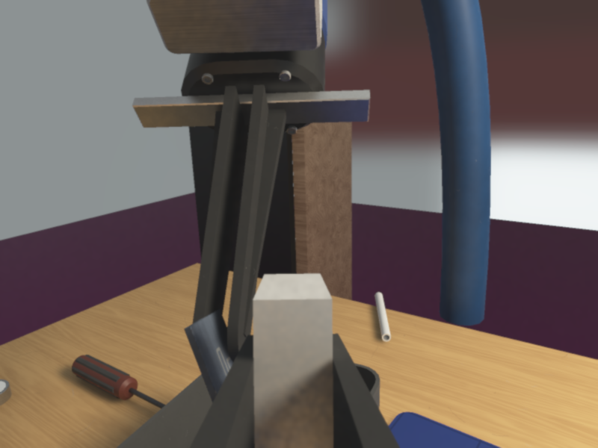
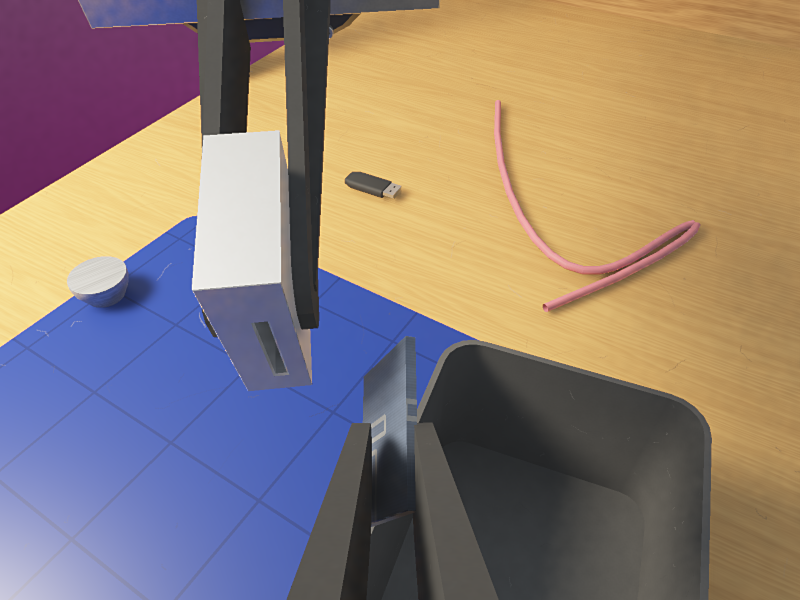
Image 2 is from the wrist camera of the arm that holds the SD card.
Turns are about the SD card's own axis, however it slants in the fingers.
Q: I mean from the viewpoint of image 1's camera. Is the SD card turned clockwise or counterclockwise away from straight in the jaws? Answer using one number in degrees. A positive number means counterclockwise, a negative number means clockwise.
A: 22
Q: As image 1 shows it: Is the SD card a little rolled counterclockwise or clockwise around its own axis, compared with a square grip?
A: Counterclockwise
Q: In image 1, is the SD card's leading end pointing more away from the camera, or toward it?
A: Toward
